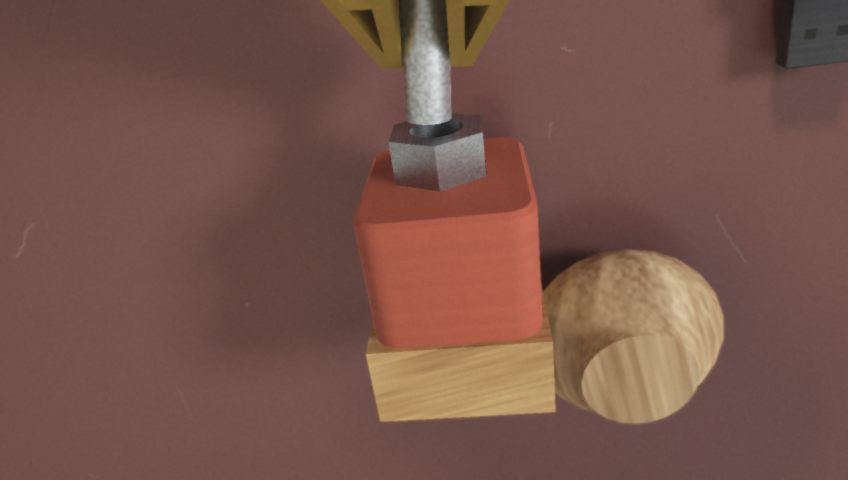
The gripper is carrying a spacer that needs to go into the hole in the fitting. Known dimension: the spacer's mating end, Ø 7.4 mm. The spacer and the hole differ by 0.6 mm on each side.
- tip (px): [428, 118]
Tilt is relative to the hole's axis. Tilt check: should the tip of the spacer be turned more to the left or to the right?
right
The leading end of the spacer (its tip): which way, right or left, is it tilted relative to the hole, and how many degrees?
Left, 5°
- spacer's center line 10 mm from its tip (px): [425, 53]
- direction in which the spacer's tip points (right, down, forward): [0.04, 0.90, 0.44]
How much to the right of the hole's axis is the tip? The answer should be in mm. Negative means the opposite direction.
-1.0
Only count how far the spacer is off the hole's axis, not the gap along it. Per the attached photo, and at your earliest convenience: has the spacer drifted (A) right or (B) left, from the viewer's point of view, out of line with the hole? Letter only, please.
B
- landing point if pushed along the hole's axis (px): [429, 128]
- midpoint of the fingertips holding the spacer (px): [426, 43]
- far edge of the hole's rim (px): [435, 120]
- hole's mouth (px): [436, 128]
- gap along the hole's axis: 1.8 mm
